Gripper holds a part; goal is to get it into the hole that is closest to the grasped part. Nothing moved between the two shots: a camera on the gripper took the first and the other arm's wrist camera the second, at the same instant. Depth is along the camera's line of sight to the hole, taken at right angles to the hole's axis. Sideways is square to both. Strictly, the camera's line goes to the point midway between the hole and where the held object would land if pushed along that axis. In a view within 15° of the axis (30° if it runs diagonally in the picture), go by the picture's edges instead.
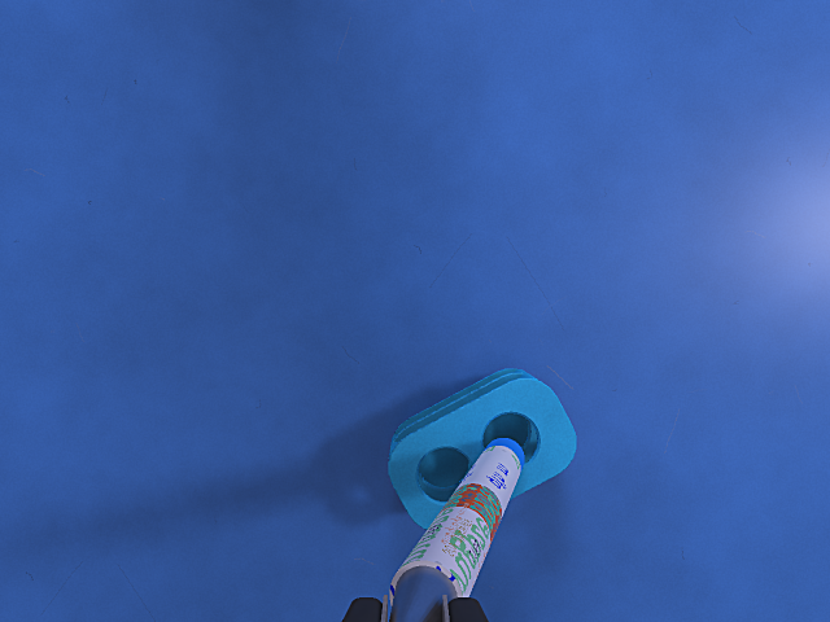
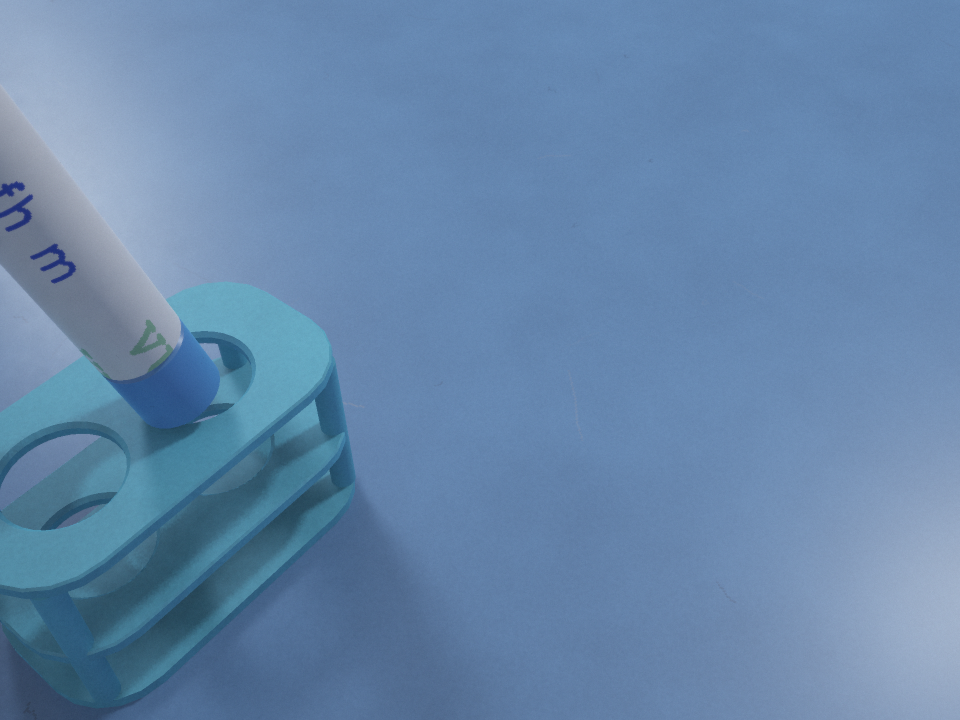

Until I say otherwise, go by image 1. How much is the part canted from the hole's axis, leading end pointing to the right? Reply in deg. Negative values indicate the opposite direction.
15

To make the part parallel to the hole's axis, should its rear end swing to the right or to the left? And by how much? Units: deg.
15° right

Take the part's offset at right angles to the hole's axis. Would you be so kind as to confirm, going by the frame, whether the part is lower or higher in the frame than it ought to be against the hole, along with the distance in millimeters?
Lower, 5.5 mm

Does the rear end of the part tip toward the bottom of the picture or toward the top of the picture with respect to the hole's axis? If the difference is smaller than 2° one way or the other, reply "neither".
neither

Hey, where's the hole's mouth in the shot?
x=510, y=441

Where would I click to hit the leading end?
x=504, y=457

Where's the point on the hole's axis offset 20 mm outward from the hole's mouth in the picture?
x=518, y=453

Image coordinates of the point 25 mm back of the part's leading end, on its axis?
x=495, y=474

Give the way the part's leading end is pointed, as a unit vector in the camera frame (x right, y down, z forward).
[0.25, -0.02, 0.97]

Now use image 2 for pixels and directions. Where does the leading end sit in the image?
x=181, y=394

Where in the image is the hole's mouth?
x=191, y=375

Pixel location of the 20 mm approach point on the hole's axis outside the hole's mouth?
x=164, y=291

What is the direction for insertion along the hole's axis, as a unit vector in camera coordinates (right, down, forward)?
[0.03, 0.69, 0.72]

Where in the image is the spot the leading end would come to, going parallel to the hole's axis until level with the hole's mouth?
x=184, y=401

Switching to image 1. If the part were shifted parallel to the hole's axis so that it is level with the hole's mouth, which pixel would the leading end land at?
x=503, y=456

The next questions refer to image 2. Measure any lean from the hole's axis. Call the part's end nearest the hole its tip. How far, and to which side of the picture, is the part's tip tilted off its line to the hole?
15° to the right
